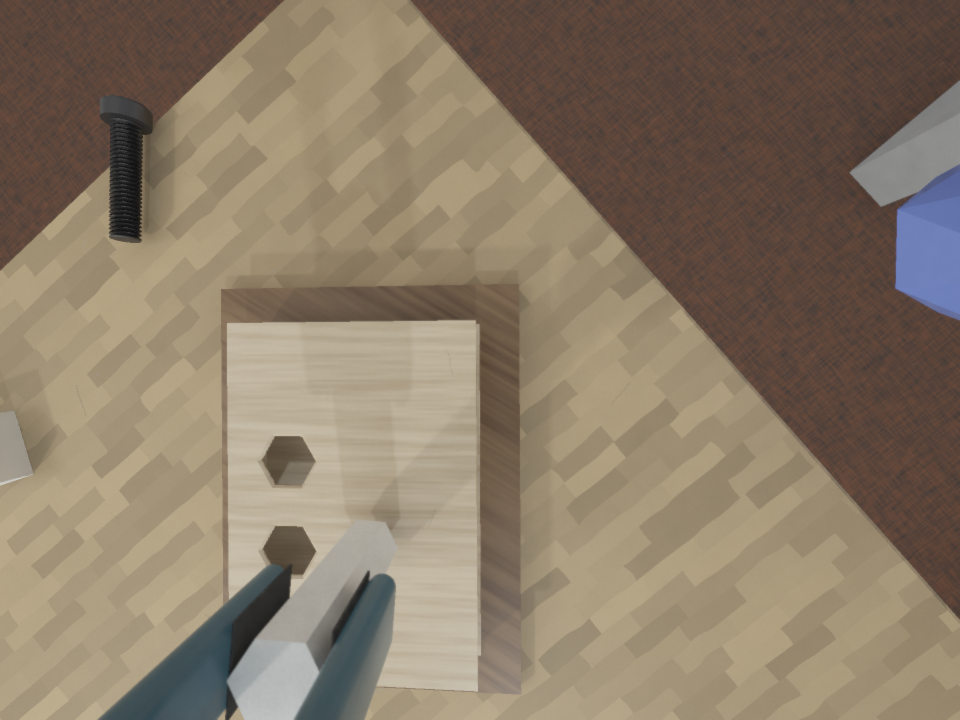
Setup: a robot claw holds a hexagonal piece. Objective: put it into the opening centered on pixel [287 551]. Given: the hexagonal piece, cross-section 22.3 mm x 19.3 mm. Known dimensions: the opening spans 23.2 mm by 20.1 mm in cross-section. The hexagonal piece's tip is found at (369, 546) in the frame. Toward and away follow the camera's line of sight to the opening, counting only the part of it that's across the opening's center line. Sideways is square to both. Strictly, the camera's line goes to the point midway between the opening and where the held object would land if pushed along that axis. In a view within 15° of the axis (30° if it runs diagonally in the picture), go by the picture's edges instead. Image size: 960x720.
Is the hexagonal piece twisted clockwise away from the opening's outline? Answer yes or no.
Yes
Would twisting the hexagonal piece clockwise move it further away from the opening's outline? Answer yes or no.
Yes
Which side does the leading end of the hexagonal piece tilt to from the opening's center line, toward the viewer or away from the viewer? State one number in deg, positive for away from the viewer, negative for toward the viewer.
2
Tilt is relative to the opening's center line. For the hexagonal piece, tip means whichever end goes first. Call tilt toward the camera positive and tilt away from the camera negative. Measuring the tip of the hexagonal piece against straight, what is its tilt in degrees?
-2°
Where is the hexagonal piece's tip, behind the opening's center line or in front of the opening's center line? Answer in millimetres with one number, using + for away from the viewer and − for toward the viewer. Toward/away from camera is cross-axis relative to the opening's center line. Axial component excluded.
-30
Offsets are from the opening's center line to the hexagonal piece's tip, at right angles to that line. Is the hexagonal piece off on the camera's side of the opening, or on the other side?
the camera's side
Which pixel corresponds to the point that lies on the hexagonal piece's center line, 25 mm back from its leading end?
(346, 580)
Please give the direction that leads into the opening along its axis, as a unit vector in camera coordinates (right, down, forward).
[0.07, 0.00, 1.00]
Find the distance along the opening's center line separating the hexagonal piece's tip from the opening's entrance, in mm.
8
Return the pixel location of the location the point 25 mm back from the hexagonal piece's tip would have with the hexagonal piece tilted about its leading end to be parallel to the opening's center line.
(343, 582)
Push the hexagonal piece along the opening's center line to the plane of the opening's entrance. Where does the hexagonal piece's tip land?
(375, 537)
